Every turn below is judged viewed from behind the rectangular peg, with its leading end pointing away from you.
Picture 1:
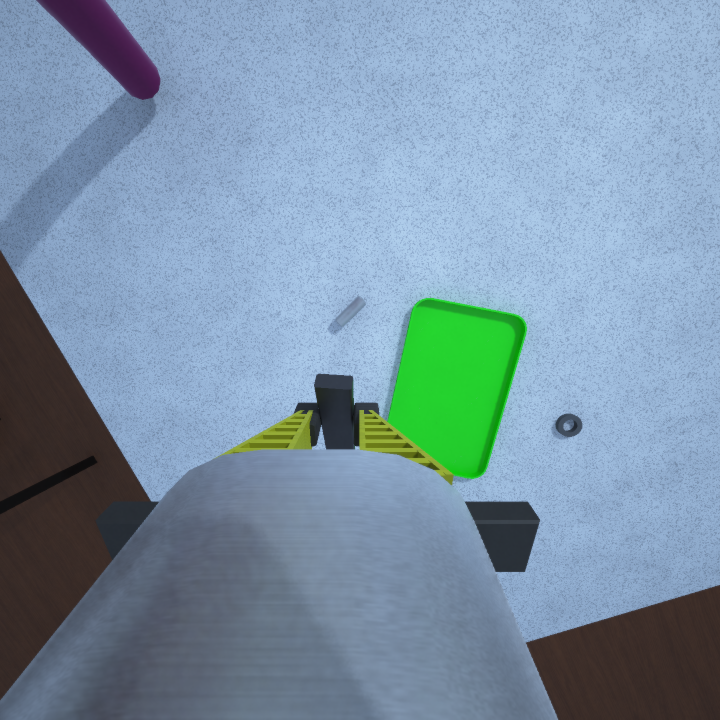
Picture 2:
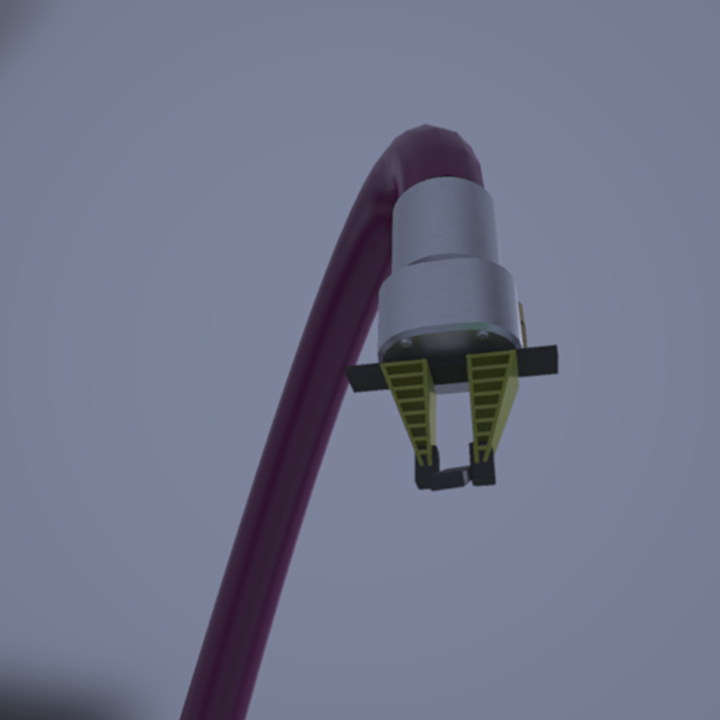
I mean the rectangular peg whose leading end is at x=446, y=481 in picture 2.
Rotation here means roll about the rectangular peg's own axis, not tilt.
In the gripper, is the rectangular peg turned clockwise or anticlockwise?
Clockwise
